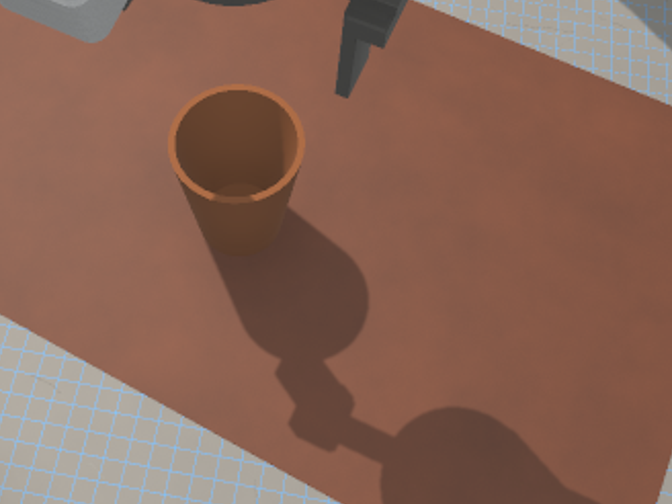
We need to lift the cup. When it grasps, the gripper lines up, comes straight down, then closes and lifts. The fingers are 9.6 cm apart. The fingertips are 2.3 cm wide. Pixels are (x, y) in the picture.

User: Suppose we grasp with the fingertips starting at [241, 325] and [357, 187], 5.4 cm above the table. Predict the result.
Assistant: The fingers miss it, and close on air.
